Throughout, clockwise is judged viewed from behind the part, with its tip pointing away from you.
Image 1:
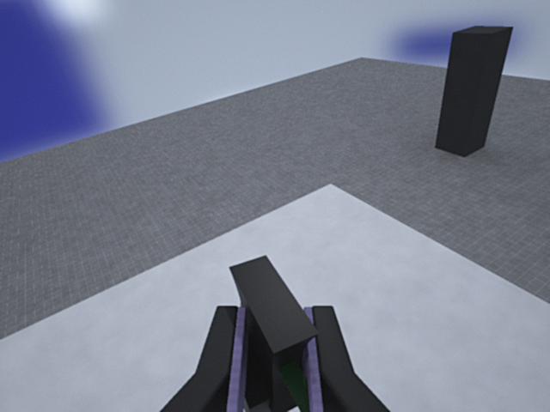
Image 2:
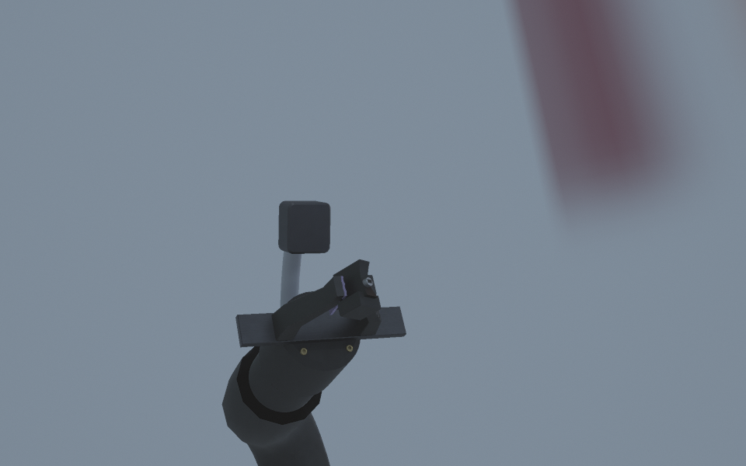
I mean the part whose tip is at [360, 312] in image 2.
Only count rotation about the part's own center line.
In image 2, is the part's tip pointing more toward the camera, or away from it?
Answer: toward
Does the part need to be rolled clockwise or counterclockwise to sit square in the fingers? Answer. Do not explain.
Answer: clockwise
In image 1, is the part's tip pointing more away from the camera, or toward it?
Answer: away
